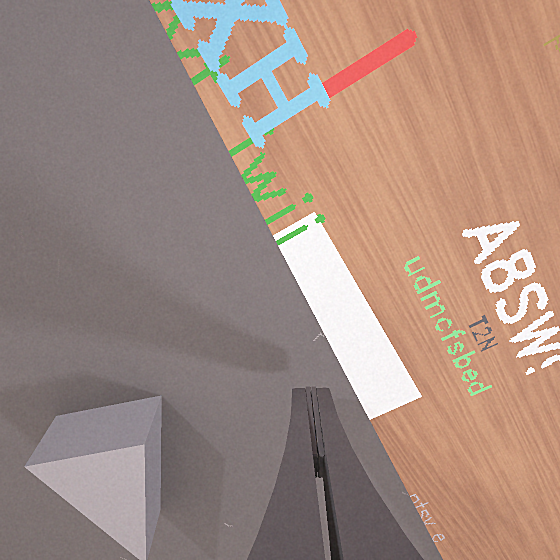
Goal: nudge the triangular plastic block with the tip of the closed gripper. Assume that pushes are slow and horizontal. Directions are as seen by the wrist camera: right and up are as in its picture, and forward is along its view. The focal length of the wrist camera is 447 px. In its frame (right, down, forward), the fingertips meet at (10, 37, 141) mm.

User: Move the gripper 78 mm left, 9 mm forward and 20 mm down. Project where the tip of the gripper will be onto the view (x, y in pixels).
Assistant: (75, 450)

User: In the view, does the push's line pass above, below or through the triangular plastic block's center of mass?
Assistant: Above it

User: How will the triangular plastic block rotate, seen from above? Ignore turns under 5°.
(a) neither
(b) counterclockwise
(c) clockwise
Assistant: b
